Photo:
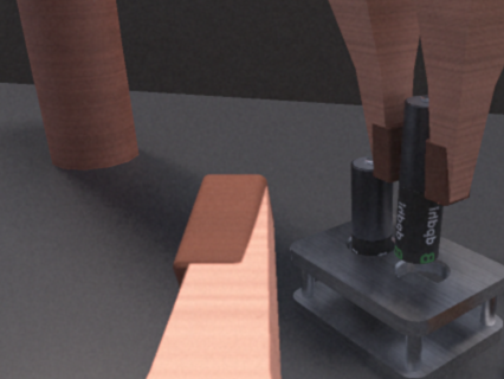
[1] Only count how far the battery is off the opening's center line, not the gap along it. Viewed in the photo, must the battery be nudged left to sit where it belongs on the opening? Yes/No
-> No

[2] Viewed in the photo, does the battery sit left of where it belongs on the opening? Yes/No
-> Yes

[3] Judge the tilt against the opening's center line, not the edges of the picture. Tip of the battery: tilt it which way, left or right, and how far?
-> 2° to the right

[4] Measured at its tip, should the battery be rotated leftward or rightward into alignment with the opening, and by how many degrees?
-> Rightward, 2°
